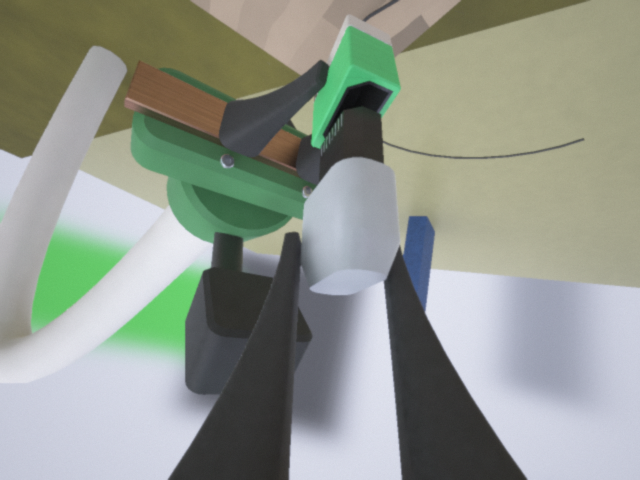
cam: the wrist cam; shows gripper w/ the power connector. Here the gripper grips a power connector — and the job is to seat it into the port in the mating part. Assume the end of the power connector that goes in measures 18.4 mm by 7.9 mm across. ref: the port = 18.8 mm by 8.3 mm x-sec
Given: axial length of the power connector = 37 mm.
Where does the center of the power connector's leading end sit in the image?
(346, 134)
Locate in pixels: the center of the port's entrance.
(352, 119)
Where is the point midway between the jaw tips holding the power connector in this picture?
(340, 238)
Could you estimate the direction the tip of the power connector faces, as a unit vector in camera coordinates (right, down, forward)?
[0.03, -0.91, 0.42]
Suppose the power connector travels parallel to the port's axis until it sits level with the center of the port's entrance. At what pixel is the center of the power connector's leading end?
(345, 129)
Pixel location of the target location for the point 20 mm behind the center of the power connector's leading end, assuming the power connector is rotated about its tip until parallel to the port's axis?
(348, 198)
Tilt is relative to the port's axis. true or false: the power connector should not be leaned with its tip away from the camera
false
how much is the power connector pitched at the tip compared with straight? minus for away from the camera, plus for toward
+8°
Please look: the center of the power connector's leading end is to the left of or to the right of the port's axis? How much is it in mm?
1.7 mm left
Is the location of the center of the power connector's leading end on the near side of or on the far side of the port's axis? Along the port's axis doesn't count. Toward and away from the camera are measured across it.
Far side
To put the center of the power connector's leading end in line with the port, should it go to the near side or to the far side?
Near side
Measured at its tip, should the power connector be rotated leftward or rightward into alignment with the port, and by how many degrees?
Leftward, 2°
